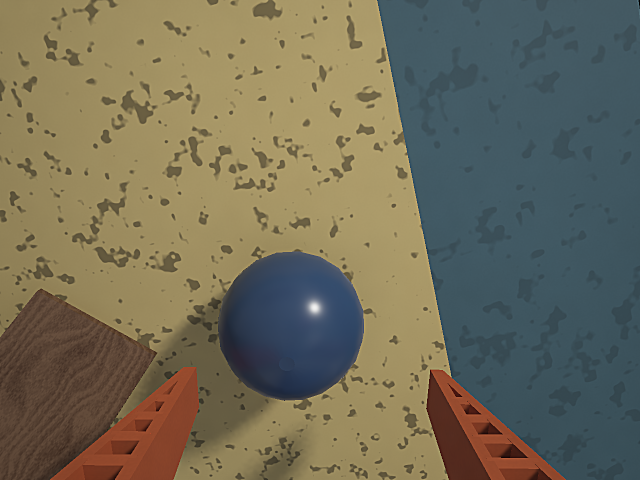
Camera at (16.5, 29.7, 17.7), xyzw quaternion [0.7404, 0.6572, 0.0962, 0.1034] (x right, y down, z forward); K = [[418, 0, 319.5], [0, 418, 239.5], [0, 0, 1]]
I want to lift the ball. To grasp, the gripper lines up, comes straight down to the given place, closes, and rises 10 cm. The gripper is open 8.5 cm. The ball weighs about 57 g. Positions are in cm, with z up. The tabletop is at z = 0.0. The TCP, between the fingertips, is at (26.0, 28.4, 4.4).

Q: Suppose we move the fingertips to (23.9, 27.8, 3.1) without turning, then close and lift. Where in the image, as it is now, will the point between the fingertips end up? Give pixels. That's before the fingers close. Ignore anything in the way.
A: (292, 323)

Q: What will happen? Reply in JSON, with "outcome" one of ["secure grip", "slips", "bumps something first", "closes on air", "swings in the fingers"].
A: {"outcome": "secure grip"}

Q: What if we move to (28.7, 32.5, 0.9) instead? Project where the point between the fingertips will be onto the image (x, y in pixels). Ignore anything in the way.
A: (407, 382)

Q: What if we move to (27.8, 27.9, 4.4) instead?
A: (305, 430)

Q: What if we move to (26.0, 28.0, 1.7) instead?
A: (304, 350)

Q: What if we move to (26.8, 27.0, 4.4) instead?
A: (278, 410)

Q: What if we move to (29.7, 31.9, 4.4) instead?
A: (414, 459)

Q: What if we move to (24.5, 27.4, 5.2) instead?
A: (277, 367)

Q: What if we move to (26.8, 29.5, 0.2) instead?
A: (339, 345)

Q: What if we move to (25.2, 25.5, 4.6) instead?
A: (229, 381)
